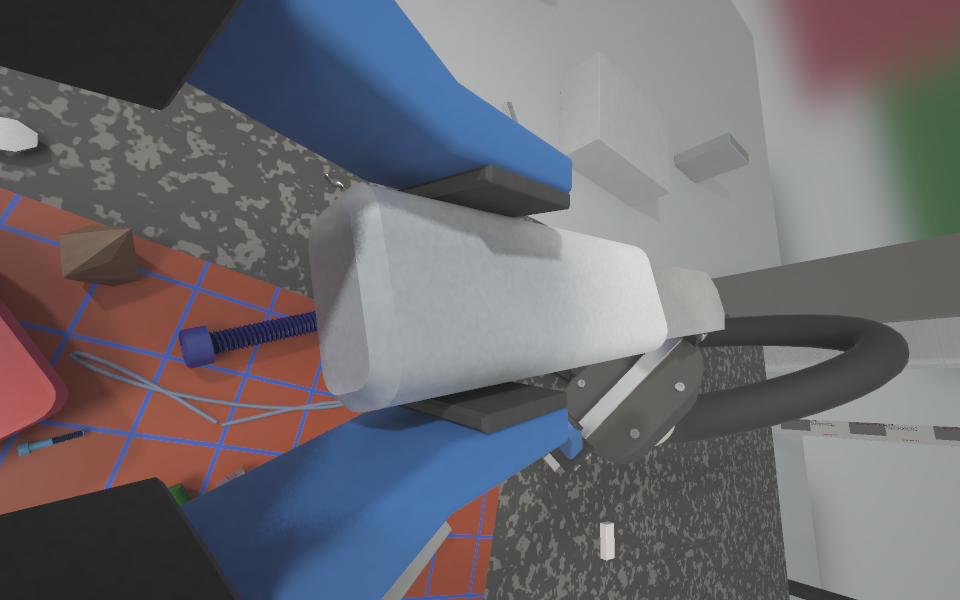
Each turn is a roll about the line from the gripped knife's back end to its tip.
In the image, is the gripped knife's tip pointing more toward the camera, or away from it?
away
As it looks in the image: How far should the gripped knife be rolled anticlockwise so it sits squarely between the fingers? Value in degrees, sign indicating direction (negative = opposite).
-16.1
